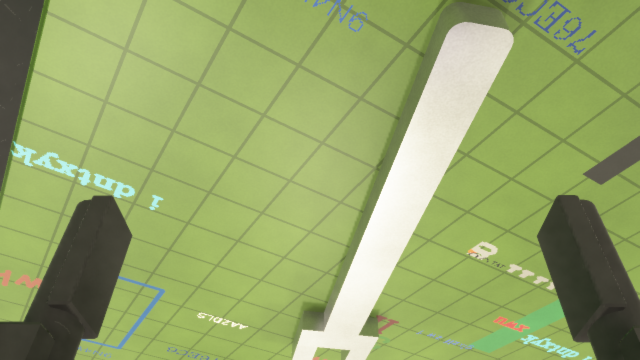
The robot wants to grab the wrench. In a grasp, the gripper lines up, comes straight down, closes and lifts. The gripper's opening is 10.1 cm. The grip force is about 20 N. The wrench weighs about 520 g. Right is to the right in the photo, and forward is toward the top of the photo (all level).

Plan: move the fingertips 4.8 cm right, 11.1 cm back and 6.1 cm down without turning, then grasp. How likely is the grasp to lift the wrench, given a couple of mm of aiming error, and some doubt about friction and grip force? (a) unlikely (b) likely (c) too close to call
b

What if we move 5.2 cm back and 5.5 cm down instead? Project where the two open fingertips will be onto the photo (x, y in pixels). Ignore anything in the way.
[202, 190] and [459, 190]

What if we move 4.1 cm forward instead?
[59, 74] and [621, 70]
